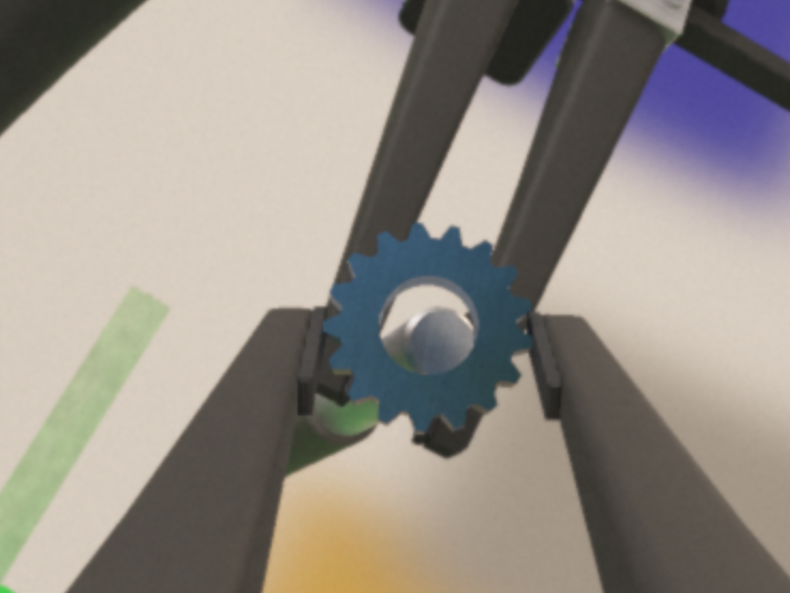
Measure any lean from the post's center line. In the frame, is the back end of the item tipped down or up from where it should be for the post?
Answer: down
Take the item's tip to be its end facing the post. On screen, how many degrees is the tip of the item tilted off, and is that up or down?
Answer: 6.1°, up
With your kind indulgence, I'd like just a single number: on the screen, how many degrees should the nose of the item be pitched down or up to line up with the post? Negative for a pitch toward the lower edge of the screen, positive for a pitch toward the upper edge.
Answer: -6.1°
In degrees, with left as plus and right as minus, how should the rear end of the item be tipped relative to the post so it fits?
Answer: -18.0°
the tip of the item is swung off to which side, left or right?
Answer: right
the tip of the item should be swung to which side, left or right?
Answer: left
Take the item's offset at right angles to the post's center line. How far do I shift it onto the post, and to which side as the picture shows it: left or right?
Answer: 5.3 mm to the right
